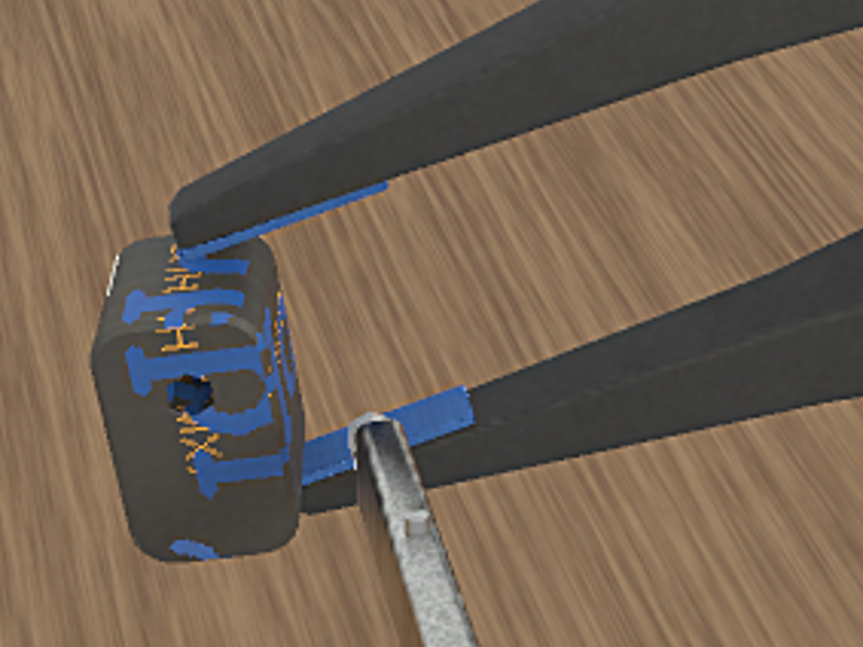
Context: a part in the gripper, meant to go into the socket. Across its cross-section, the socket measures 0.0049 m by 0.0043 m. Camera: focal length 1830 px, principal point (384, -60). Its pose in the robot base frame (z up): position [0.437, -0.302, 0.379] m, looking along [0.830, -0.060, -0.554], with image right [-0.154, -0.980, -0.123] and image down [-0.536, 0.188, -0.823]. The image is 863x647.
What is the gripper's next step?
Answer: Swing the part's rear end 11° to the left and 2° away from the viewer, pivoting on its leading end. Turn it 8° anticlockwise, as seen from its rear end. Shift the part 17.2 mm to the left and 1.1 mm toward the viewer. Then push it straight in.

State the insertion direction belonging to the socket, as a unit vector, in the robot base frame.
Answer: [0.97, -0.13, -0.21]

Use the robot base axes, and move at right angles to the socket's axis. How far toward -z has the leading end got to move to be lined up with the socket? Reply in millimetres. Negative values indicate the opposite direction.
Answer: -4.7

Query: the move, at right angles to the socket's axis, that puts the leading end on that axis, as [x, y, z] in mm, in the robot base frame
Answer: [3.1, 16.3, 4.7]

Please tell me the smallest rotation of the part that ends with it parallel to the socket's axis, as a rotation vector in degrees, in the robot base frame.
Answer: [-2, 1, -11]

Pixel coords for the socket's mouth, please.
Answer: (189, 396)

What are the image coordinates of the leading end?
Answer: (369, 430)

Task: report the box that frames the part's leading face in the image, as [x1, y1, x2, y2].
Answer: [348, 410, 390, 450]

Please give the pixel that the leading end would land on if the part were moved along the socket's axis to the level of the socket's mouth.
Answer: (369, 420)

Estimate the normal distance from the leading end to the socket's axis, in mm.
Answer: 17.2
